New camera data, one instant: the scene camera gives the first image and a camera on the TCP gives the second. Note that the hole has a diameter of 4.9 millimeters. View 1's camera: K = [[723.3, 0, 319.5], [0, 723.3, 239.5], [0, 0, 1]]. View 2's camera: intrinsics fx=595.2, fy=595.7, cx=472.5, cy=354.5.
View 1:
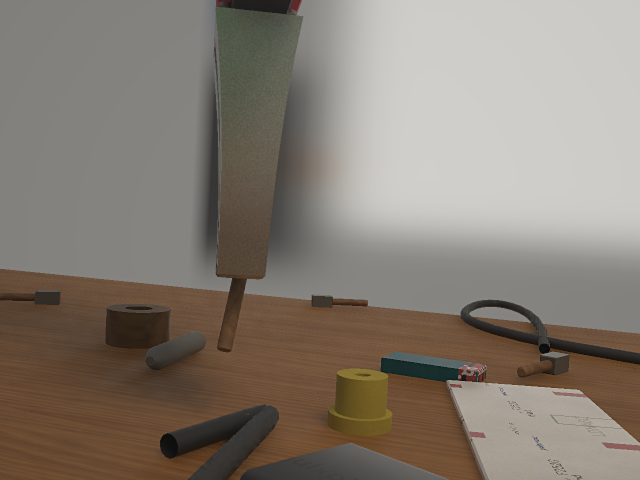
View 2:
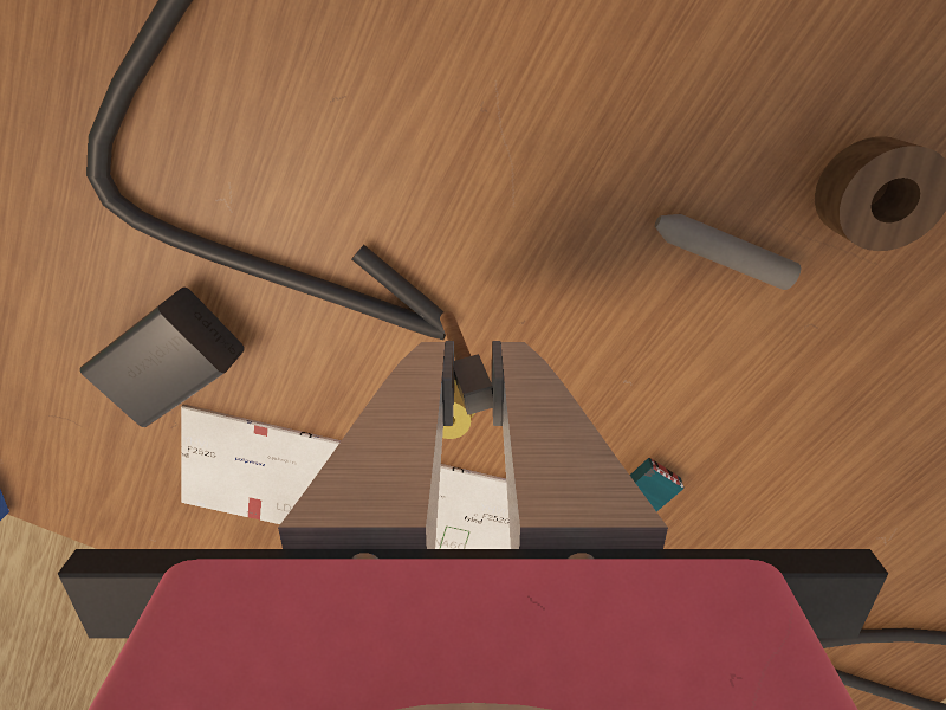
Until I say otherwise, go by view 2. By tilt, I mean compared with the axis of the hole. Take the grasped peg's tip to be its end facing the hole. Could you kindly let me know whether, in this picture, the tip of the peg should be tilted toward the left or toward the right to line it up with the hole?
The tip should be tilted toward the right.
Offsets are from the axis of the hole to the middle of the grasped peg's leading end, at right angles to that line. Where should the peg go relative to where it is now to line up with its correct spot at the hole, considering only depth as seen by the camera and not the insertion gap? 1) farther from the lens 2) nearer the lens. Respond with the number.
1
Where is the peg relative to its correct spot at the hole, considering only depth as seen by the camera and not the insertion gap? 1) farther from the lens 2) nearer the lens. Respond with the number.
2
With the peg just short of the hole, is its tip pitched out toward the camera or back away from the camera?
Out toward the camera
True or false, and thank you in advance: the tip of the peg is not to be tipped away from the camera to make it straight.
False
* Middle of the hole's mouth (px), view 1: (362, 374)
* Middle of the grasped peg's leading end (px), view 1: (223, 351)
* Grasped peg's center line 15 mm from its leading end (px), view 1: (234, 304)
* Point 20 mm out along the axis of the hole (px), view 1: (366, 311)
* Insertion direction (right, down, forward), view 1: [-0.06, 1.00, 0.04]
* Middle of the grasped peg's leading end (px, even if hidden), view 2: (446, 316)
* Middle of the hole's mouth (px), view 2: (448, 420)
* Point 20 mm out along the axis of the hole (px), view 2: (442, 455)
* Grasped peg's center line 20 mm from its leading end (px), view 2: (462, 355)
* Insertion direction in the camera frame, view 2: [0.06, -0.48, 0.88]
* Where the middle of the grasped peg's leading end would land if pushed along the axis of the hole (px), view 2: (448, 308)
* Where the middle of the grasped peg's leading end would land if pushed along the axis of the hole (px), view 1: (222, 370)
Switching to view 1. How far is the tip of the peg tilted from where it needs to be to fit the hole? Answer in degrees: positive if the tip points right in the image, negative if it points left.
-7°
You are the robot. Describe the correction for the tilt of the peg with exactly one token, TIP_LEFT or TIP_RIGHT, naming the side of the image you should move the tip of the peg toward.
TIP_RIGHT
